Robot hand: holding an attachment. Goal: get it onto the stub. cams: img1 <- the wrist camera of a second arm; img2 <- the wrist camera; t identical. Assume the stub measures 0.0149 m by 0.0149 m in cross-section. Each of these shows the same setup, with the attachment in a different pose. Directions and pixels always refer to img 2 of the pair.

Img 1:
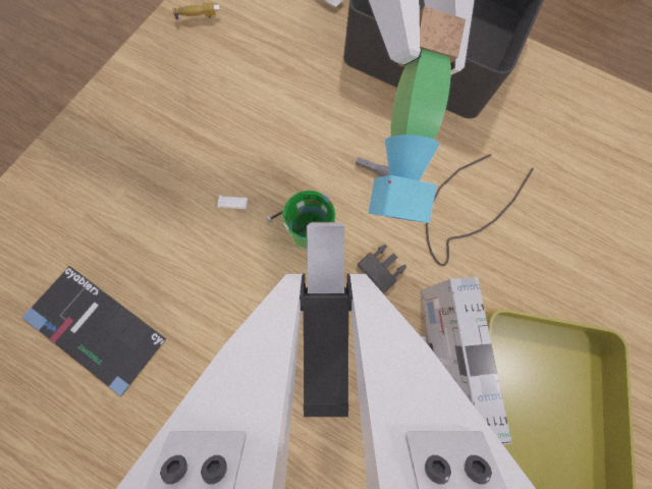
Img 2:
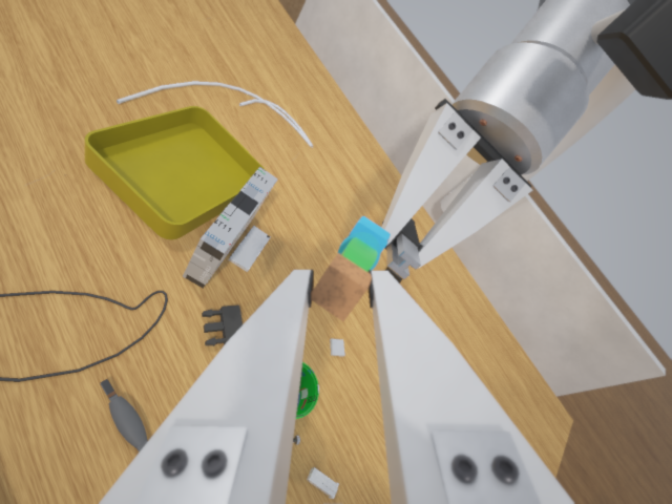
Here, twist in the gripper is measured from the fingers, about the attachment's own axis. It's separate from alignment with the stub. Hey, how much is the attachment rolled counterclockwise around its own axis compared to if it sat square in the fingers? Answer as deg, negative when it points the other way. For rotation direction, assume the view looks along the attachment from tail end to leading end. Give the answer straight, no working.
-30
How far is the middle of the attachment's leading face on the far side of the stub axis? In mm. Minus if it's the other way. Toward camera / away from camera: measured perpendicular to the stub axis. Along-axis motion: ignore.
-20.9
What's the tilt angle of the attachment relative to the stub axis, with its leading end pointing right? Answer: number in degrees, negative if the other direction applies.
7
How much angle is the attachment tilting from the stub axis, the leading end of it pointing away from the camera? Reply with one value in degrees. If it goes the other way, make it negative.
7
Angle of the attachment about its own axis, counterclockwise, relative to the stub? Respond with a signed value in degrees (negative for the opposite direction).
10
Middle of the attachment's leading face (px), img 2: (367, 238)
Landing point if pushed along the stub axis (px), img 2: (368, 236)
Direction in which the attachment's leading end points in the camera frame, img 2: [0.24, -0.32, 0.92]
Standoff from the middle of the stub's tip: 2.0 mm

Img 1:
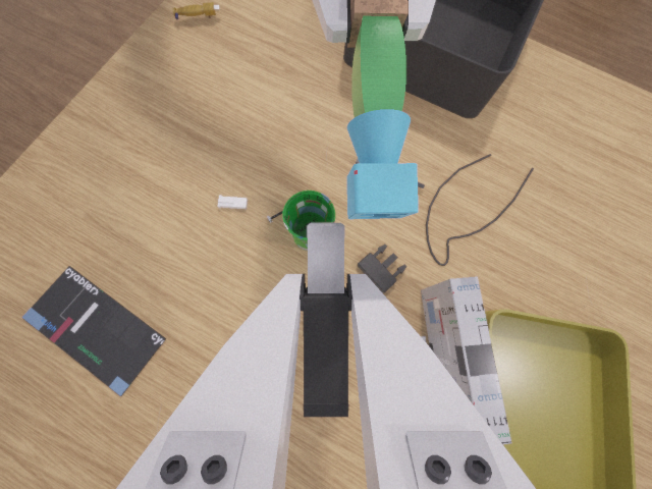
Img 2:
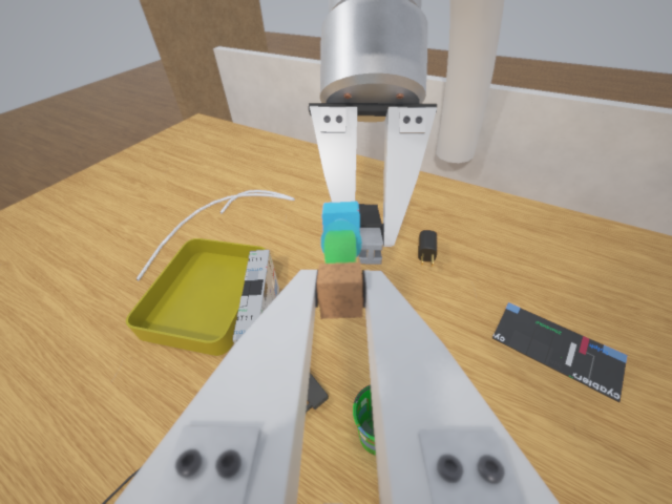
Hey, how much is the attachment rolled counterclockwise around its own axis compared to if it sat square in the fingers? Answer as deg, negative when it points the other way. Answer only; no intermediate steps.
4
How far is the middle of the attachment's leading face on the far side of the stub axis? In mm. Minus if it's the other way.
-26.4
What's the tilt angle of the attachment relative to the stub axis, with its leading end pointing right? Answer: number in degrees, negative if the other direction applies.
-1
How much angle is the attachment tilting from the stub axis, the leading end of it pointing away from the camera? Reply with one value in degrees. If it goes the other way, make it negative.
-6
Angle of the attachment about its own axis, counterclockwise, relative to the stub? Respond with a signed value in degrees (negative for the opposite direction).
4
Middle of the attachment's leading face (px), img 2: (341, 217)
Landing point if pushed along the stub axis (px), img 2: (341, 215)
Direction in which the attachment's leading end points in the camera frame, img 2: [0.02, -0.51, 0.86]
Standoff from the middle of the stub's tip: 3.1 mm

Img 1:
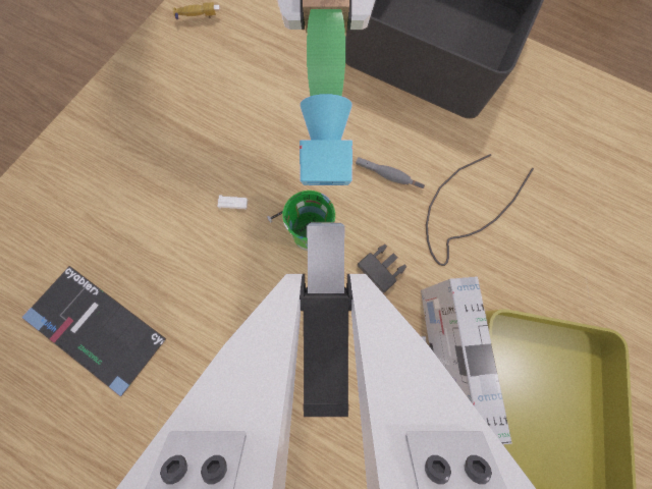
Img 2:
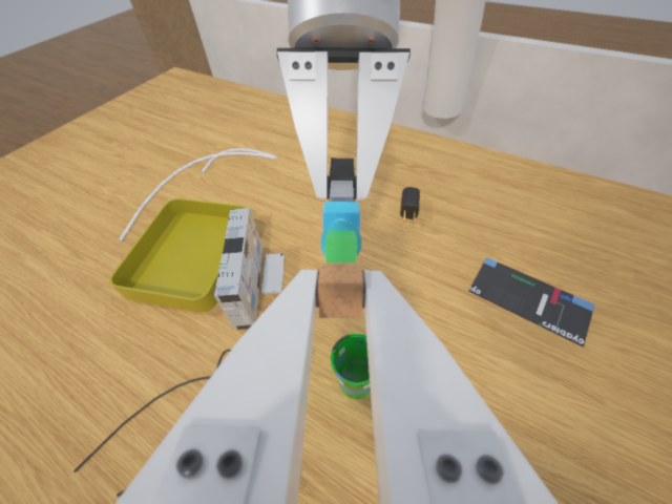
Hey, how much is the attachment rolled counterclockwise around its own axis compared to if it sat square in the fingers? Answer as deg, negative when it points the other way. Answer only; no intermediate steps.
0
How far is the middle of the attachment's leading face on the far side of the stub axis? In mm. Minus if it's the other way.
0.0
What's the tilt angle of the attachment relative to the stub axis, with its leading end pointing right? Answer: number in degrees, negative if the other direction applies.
0
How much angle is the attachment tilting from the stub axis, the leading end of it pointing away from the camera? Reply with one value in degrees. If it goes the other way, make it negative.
0
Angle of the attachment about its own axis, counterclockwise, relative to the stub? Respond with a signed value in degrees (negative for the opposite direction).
0
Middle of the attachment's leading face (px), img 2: (341, 217)
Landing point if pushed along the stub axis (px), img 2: (341, 206)
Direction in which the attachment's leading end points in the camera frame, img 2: [0.02, -0.51, 0.86]
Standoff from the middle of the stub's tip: 16.4 mm
